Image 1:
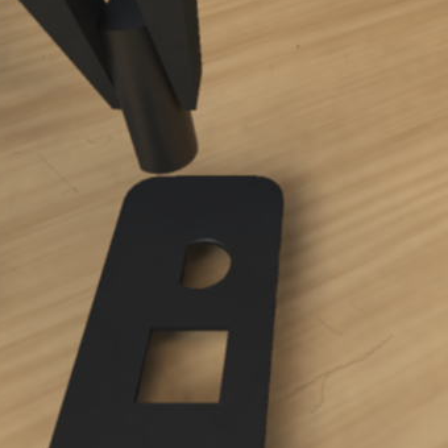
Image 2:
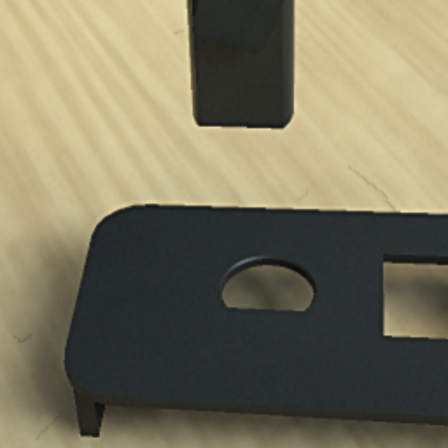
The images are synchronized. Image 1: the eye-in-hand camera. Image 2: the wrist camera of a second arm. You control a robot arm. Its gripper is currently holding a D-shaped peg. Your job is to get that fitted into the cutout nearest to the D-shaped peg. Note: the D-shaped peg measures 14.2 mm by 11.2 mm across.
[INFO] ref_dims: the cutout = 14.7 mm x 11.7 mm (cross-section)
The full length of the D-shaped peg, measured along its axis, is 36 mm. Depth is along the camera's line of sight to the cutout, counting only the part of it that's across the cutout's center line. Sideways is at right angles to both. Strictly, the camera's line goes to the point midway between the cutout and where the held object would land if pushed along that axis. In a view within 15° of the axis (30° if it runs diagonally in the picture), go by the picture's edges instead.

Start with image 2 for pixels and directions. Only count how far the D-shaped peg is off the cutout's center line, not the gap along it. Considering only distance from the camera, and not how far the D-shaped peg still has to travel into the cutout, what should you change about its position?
Move it farther from the camera
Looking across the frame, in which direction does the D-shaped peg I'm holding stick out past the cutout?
To the left.
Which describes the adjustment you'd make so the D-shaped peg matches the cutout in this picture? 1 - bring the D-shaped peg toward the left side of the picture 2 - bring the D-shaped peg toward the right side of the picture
2
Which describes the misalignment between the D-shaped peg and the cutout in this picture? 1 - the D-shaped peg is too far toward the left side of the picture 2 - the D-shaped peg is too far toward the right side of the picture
1
